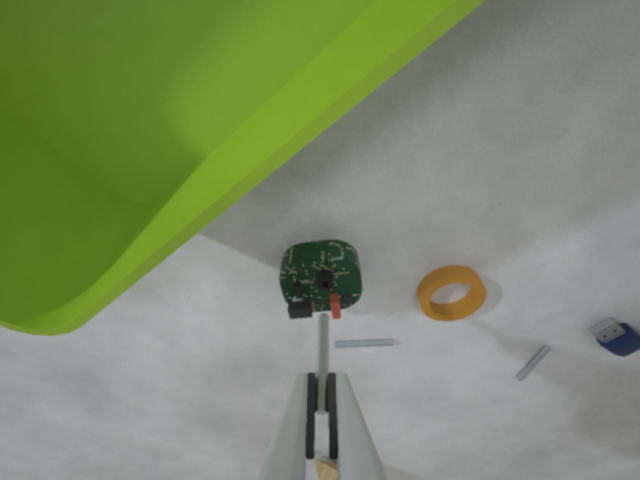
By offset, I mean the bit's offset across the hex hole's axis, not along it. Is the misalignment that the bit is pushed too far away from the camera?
No

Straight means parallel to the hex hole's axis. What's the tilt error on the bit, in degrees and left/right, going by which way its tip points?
2° right

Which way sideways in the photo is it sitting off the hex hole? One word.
left

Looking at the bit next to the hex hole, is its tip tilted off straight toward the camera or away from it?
Its tip is tilted off toward the camera.

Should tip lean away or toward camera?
away

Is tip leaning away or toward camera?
toward
